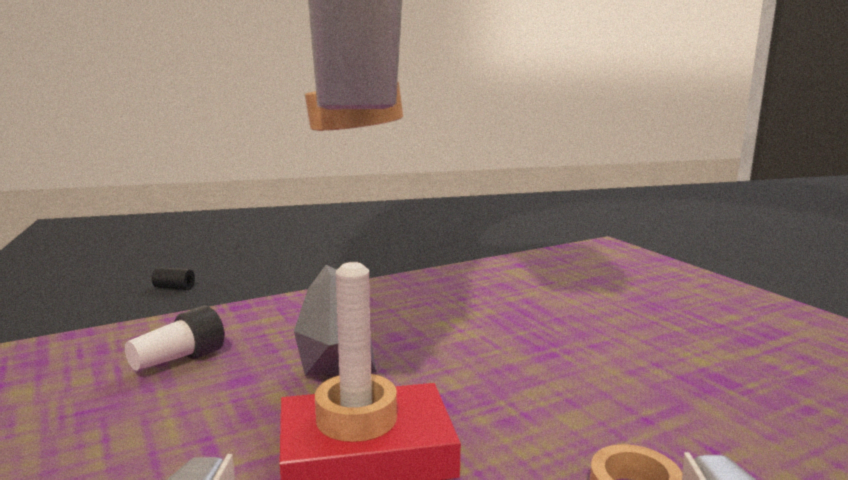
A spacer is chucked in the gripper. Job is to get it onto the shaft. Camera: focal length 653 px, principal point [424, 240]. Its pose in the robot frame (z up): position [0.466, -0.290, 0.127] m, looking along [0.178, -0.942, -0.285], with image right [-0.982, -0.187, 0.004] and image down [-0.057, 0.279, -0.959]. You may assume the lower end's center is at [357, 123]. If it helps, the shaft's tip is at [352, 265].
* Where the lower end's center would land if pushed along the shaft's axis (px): [360, 269]
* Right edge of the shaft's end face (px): [362, 265]

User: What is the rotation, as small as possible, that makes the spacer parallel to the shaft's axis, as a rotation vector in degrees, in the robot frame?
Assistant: [1, -7, 0]
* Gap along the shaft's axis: 38 mm

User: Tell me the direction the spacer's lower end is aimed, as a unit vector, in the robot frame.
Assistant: [-0.12, -0.02, -0.99]
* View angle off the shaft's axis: 71°
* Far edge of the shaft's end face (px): [352, 262]

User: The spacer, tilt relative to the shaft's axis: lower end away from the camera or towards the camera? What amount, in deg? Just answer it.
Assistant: Towards, 1°

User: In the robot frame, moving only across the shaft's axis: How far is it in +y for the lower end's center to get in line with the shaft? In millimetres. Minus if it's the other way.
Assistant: -2

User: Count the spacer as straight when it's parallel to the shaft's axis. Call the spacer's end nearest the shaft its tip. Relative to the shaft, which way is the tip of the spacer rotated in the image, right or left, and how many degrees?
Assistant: Right, 7 degrees

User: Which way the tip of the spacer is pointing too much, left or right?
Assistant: It points too much to the right.

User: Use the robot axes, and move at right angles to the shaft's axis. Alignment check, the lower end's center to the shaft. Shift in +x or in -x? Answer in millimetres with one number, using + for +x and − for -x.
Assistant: 3
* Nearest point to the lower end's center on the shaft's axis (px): [348, 121]

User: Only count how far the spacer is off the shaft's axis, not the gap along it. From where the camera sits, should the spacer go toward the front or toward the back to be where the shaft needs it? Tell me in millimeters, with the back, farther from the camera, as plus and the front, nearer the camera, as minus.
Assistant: +3 mm
